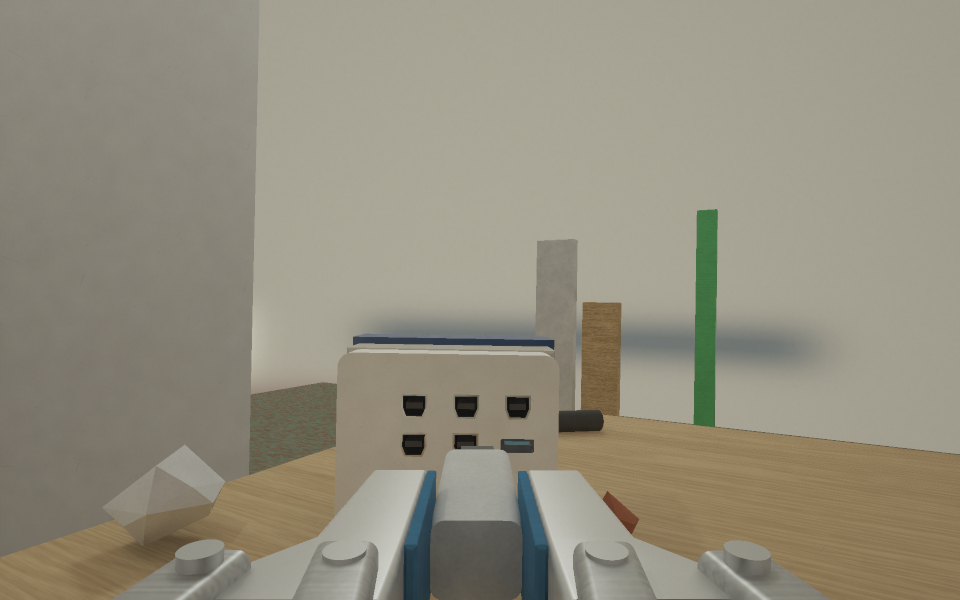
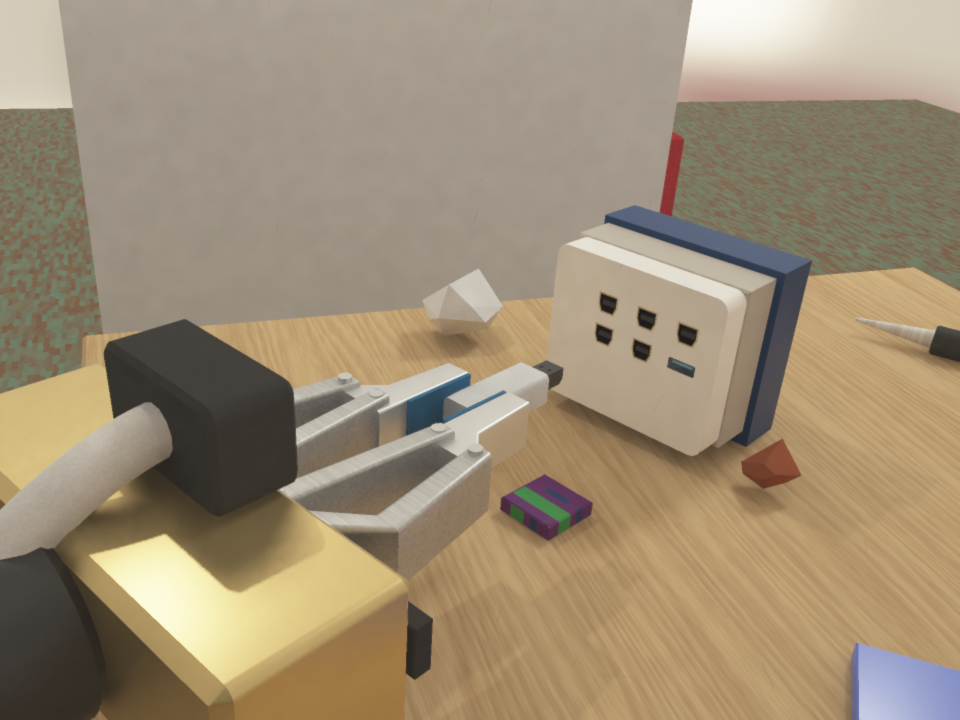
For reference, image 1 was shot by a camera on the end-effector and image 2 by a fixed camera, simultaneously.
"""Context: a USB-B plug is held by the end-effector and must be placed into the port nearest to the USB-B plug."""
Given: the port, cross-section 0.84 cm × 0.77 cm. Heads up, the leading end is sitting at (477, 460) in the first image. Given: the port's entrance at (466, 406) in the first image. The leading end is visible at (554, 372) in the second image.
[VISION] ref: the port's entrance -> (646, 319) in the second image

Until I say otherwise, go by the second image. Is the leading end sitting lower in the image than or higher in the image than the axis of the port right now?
lower

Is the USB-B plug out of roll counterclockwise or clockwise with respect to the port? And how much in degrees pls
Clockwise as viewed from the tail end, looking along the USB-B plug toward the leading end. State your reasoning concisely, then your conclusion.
Across its leading end, its midline runs from (553, 381) to (555, 363)
Matched to the port, that would run from (553, 381) to (555, 363)
So it's rolled about 0°
Final answer: 0°

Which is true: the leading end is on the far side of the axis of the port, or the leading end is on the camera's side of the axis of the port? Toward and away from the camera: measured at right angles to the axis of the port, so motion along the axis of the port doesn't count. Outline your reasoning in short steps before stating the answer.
Leading end at (554, 372), port at (646, 319)
Gap along the axis ≈ 66.1 mm
Pushed straight in, it lands at (655, 323)
Its miss has a component of 6.3 px towards the camera
Scale that way ≈ 1.96 px/mm
Offset = 6.3 / 1.96 = 3.2 mm
Final answer: camera's side
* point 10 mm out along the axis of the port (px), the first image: (465, 412)
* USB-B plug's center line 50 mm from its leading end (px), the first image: (476, 559)
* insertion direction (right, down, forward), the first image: [-0.02, 0.01, 1.00]
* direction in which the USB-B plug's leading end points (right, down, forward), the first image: [-0.02, 0.01, 1.00]
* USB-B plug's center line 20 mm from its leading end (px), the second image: (518, 390)
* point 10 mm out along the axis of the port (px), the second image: (632, 326)
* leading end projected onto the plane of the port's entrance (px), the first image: (477, 407)

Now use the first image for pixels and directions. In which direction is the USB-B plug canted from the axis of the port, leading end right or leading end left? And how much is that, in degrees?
0°

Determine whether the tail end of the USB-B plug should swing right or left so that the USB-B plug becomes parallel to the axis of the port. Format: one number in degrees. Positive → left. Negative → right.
0
